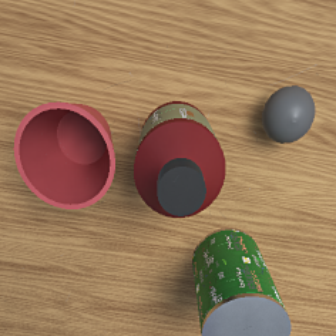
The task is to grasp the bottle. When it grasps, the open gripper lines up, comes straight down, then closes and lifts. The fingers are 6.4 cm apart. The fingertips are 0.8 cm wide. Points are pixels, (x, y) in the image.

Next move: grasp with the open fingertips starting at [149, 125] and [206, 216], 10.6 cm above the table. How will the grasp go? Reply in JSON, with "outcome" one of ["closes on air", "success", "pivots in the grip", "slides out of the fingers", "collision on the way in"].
{"outcome": "success"}
